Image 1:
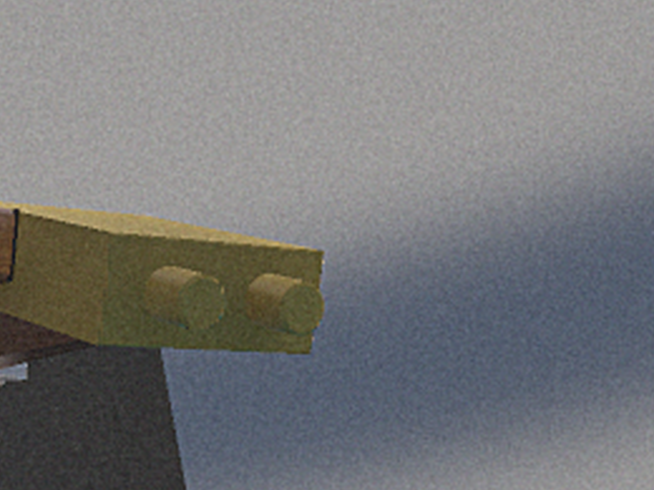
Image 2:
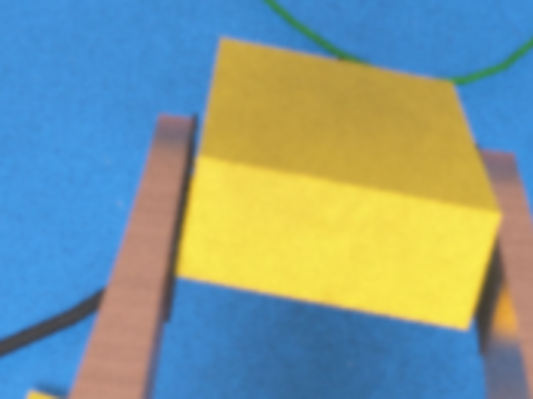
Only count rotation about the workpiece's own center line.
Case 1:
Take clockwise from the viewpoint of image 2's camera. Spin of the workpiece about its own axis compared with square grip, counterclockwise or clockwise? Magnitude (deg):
clockwise, 5°
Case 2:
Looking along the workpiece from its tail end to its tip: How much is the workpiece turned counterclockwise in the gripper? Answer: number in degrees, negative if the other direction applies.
-5
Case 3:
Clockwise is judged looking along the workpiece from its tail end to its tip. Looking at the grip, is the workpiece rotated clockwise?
yes
